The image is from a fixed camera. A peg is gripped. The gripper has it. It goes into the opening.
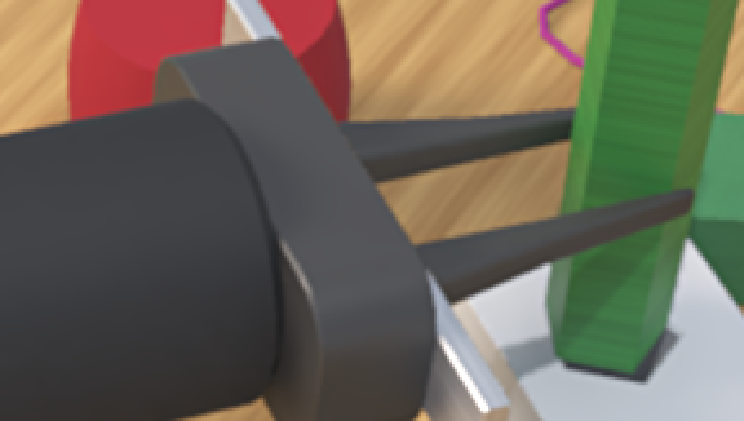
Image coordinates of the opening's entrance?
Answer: (614,336)
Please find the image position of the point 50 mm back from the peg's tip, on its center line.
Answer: (632,170)
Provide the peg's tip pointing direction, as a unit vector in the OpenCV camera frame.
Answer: [0.00, 0.61, 0.79]
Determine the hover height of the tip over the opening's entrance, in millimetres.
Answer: 2.0 mm
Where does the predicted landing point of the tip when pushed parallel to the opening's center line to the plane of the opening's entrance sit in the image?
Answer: (601,333)
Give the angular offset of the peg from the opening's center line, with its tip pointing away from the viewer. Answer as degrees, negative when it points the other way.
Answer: +1.4
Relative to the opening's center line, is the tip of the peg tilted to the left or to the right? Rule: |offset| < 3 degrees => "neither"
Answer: neither
